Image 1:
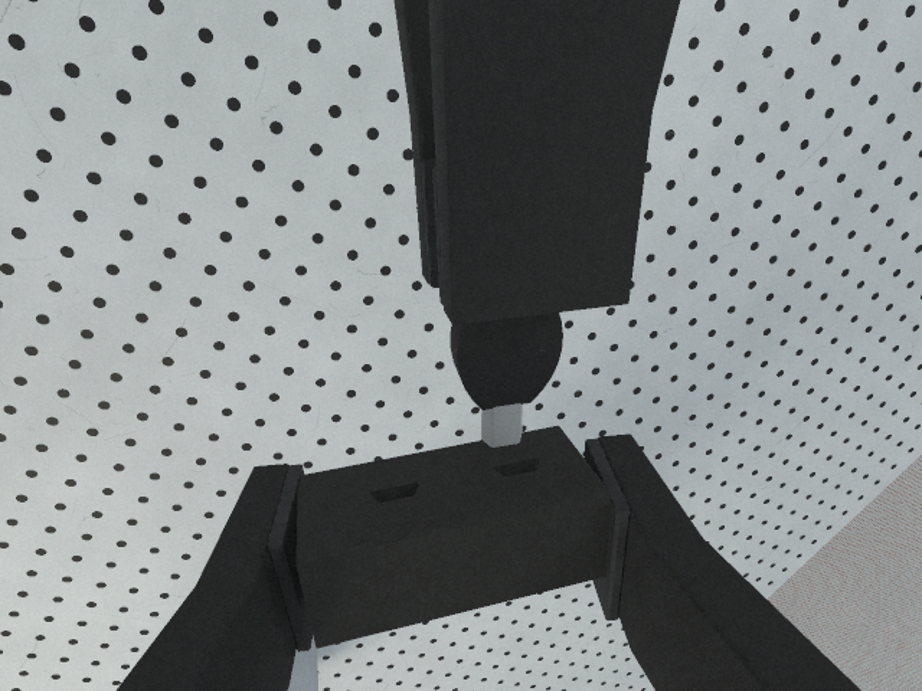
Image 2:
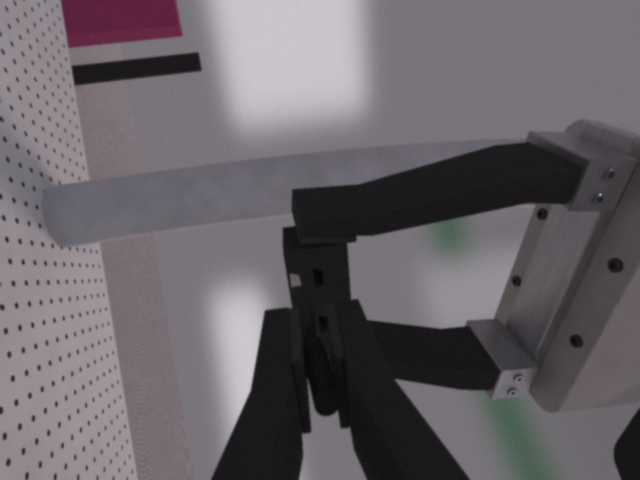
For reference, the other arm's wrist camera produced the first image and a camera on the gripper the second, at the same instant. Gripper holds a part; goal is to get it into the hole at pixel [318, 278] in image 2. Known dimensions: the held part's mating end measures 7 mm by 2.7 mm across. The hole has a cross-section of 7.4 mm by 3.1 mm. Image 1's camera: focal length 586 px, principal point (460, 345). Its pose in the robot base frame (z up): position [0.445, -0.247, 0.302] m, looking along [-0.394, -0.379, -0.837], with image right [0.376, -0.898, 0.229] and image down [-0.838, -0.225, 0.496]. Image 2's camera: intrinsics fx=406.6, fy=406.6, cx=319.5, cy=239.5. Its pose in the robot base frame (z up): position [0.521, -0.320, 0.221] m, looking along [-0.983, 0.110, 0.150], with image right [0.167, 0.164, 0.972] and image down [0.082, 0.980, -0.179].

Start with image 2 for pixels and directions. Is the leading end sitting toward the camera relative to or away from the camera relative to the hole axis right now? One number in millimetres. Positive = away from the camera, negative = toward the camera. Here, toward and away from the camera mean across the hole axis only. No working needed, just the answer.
+0.2
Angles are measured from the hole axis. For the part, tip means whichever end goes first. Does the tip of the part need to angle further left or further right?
Further right
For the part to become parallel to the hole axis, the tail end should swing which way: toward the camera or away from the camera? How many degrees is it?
Away, 2°
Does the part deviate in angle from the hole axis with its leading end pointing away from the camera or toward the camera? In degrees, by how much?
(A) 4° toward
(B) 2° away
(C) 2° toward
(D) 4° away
B
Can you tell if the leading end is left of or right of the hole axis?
Left
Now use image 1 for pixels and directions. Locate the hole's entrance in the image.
(518, 467)
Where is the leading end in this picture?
(503, 440)
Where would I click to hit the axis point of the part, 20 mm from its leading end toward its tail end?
(506, 335)
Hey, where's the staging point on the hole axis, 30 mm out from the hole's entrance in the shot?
(511, 282)
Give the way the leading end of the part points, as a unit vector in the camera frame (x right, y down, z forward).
[0.02, 0.87, 0.50]
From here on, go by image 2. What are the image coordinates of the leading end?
(295, 281)
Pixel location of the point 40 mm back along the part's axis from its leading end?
(321, 380)
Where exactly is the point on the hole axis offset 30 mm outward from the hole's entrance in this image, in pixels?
(329, 348)
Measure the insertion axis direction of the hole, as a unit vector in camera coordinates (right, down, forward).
[-0.09, -0.51, 0.86]
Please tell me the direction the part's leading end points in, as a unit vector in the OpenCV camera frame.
[-0.20, -0.47, 0.86]
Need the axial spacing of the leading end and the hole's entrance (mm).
0.3 mm
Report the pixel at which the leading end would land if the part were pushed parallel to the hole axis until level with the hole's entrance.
(295, 281)
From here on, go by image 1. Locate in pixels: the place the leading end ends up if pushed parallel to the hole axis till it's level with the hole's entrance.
(503, 442)
